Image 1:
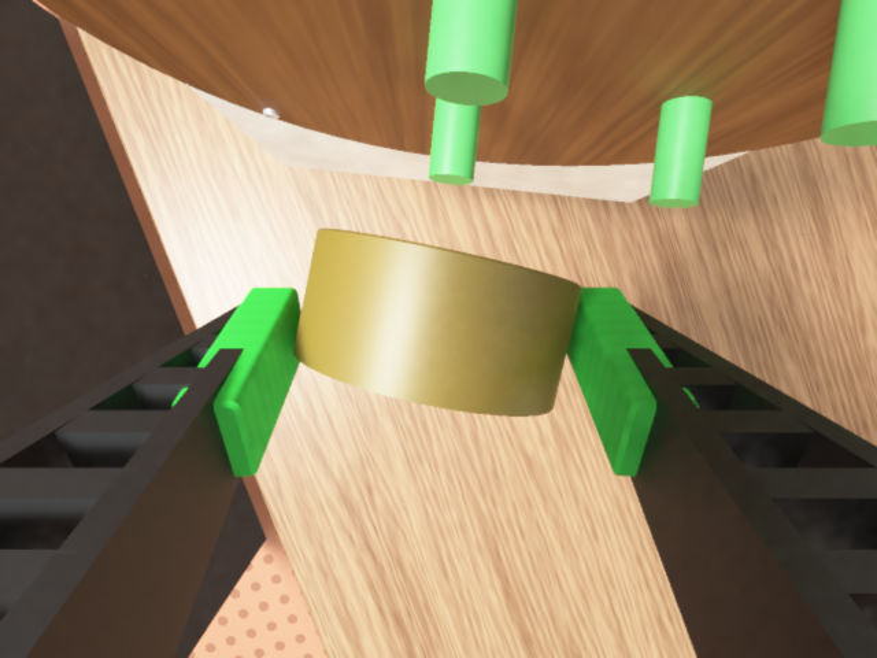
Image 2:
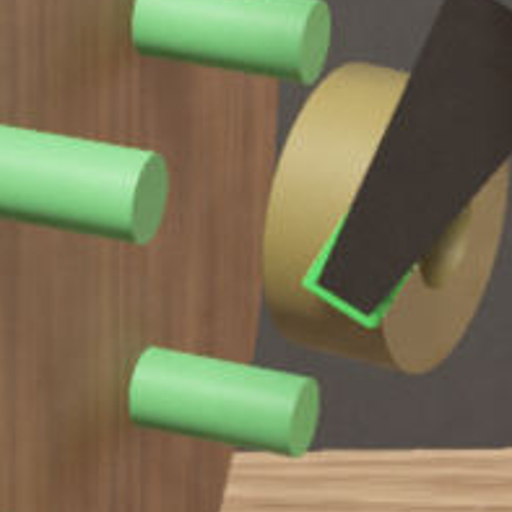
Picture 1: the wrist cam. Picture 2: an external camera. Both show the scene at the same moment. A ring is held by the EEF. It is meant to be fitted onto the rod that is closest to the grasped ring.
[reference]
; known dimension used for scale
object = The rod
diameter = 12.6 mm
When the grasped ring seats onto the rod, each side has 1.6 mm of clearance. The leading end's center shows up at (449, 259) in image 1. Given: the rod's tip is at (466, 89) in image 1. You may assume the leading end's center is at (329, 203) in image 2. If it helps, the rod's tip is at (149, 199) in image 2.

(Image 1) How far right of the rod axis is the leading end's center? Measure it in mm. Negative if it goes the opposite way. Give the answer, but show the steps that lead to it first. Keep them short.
Leading end at (449, 259), rod at (466, 89)
Gap along the axis ≈ 25.8 mm
Pushed straight on, it lands at (468, 78)
Its miss has a component of 0.9 px right
Scale that way ≈ 6.82 px/mm
Offset = 0.9 / 6.82 = 0.1 mm
Answer: 0.1
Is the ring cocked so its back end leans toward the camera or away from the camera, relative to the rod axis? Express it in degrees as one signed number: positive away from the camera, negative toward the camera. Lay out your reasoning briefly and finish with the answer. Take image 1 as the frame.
If it were straight, the ring would be seen about 87° from end-on
It's seen about 87° from end-on
Its back end leans 87 - 87 = 0°
Answer: 0
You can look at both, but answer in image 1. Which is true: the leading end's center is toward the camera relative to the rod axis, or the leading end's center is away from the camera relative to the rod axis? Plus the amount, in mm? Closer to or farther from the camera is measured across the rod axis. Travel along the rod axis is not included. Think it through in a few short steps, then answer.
Image 1: leading end at (449, 259), rod at (466, 89)
Image 2: leading end at (329, 203), rod at (149, 199)
Let g be the gap along the axis, d the offset away from image 1's camera, and s the offset to the right in image 1
s ≈ 0.1 mm
In image 1 it looks 22.5 mm out along the axis: 0.93 g + 0.37 d = 22.5
In image 2 it looks -3.7 mm across the axis (down is positive): 0.89 d - 0.46 s = -3.7
Solving: g = 25.8 mm, d = -4.1 mm
Answer: 4.1 mm toward
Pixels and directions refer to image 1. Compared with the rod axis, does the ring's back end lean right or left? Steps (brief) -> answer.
Leading end at (449, 259)
10 mm back along its center line: (434, 326)
If it were straight, that would be at (442, 327)
The difference has a component of 7.4 px left
At about 6.77 px/mm, that's 7.4 / 6.77 = 1.1 mm
Its back end leans asin(1.1 / 10) = 6° that way, so its leading end points right
Answer: left
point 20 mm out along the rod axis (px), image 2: (287, 224)
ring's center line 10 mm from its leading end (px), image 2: (396, 219)
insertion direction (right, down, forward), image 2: [-0.93, -0.18, 0.33]
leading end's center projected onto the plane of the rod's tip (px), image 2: (149, 171)
